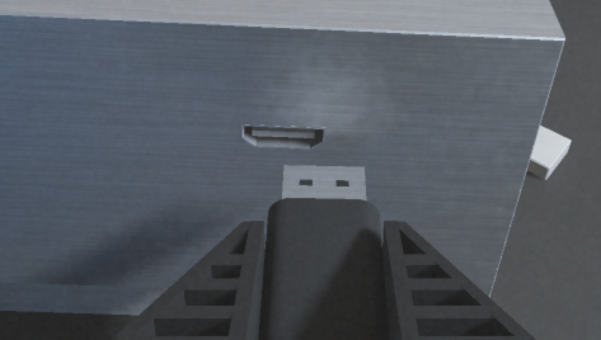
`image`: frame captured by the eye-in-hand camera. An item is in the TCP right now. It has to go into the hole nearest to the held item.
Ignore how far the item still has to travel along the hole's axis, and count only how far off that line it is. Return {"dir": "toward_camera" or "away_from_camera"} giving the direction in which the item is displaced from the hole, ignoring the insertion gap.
{"dir": "away_from_camera"}
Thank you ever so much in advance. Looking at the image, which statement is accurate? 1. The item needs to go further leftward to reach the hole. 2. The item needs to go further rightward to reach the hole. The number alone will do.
1
